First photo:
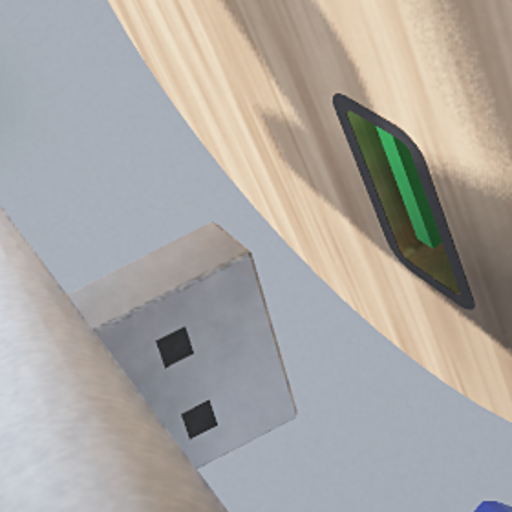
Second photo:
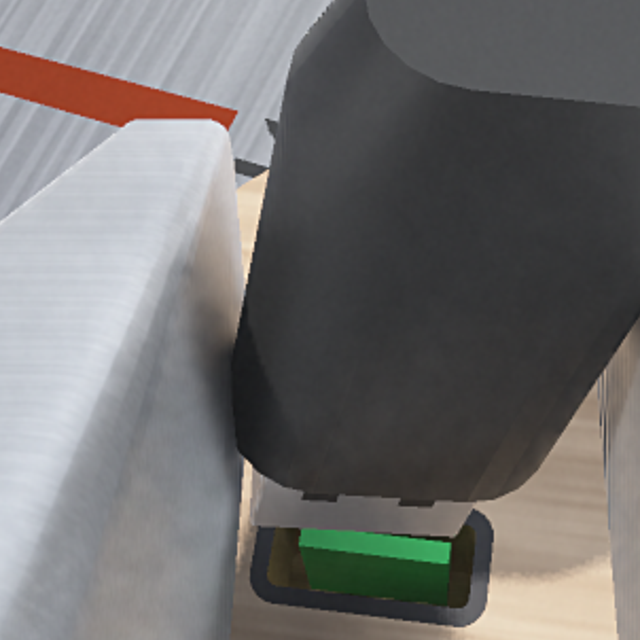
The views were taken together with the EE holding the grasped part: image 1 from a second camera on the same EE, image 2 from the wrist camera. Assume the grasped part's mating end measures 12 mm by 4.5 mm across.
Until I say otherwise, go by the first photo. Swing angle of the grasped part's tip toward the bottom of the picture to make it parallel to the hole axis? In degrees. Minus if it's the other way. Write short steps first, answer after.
Tip at [257, 319]
10 mm back along its center line: [102, 398]
If it were straight, that would be at [119, 427]
The difference has a component of 32.7 px toward the top of the picture
At about 18.04 px/mm, that's 32.7 / 18.04 = 1.8 mm
Its tail end leans asin(1.8 / 10) = 10° that way, so its tip points toward the bottom of the picture
Final answer: -10
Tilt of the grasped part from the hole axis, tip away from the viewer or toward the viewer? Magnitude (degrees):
Away, 5 degrees
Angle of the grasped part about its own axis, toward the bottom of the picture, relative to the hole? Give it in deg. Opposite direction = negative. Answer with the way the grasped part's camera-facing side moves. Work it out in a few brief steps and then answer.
Across its tip, its midline runs from [232, 234] to [281, 398]
Matched to the hole, that would run from [239, 240] to [274, 391]
So it's rolled about 7° toward the top of the picture
Final answer: -7
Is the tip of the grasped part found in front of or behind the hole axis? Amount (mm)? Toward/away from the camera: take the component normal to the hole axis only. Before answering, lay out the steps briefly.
The first photo: tip at [257, 319], hole at [404, 204]
The second photo: tip at [354, 494], hole at [372, 555]
Let g be the gap along the axis, d the offset away from the first photo's camera, and s the offset downward in the first photo
s ≈ 0.0 mm
In the first photo it looks 10.2 mm out along the axis: 0.95 g + 0.32 d = 10.2
In the second photo it looks 3.5 mm out along the axis: 0.26 g + 0.82 d - 0.52 s = 3.5
Solving: g = 10.4 mm, d = 1.0 mm
Final answer: Behind, 1.0 mm
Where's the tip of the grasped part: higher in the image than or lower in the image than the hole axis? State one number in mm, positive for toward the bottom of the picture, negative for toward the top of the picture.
0.0
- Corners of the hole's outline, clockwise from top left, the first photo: [344, 105], [408, 144], [463, 298], [401, 255]
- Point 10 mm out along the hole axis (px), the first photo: [266, 312]
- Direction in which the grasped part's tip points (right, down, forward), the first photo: [0.89, -0.44, 0.09]
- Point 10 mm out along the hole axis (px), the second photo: [366, 509]
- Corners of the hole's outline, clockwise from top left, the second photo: [279, 501], [477, 526], [468, 610], [265, 584]
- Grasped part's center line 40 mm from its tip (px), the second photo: [511, 117]
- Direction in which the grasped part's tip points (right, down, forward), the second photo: [-0.18, 0.55, 0.81]
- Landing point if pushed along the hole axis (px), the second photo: [362, 543]
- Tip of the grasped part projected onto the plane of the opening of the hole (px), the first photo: [400, 208]
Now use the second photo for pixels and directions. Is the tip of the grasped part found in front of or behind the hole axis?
Behind
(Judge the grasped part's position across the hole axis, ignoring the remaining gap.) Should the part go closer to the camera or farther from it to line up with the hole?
Closer
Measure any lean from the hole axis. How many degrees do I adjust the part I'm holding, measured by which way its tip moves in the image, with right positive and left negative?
11°
